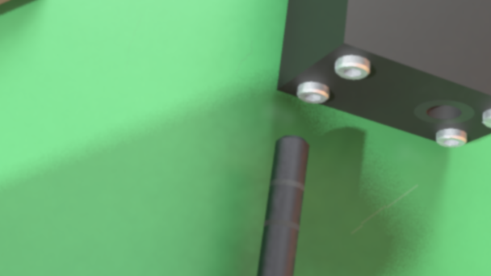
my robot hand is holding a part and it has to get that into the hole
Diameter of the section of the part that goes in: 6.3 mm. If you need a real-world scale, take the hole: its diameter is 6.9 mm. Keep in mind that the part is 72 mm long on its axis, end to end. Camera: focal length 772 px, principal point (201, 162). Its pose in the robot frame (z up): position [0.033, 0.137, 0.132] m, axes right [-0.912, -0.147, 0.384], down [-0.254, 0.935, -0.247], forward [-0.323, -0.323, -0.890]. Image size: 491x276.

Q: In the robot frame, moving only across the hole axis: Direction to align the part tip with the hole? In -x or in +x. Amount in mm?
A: -x, 32 mm
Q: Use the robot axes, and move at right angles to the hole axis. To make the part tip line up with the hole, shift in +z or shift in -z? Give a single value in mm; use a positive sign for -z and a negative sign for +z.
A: -2
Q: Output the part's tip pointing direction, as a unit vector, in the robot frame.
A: [-0.02, -1.00, -0.01]
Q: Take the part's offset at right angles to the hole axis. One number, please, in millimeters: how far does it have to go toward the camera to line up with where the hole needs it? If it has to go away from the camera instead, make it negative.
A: -15 mm
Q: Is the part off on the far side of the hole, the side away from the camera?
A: No
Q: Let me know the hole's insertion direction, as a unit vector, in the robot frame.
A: [0.00, -1.00, 0.00]
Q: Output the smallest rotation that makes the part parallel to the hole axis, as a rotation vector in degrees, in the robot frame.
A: [0, 0, 1]
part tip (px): (293, 139)
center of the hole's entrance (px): (443, 112)
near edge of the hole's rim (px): (445, 105)
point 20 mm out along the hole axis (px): (439, 206)
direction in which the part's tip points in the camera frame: [0.16, -0.93, 0.33]
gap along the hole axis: 14 mm
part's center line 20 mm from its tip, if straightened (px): (280, 244)
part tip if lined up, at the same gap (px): (440, 179)
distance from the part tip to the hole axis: 32 mm
